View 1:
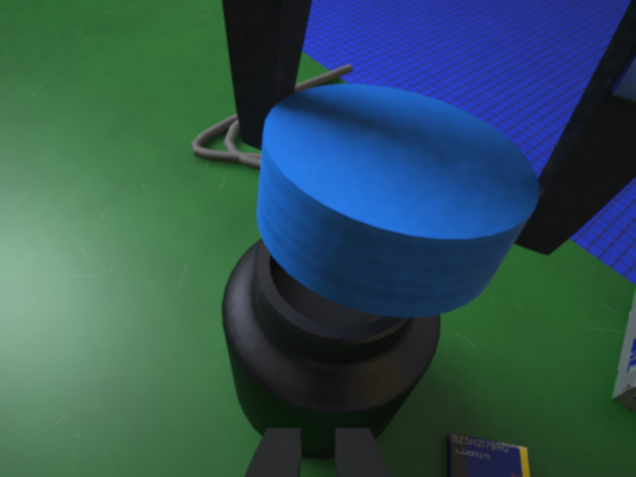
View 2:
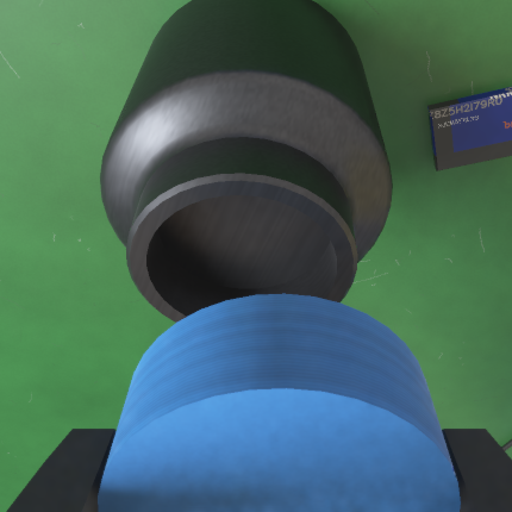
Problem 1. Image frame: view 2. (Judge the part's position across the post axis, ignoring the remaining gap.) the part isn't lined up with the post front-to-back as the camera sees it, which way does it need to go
forward, toward the camera
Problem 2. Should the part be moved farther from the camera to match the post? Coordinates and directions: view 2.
No
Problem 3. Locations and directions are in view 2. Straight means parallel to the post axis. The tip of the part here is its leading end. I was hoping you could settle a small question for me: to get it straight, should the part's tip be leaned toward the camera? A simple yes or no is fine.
Yes
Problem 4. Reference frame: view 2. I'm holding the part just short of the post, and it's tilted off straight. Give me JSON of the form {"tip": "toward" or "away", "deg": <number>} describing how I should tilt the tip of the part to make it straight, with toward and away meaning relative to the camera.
{"tip": "toward", "deg": 11}
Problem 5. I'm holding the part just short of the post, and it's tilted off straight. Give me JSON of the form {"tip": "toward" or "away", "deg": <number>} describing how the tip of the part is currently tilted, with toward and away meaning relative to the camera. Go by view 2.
{"tip": "away", "deg": 11}
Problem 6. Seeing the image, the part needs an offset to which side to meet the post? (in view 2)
The left
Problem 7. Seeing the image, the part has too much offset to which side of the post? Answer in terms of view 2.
The right
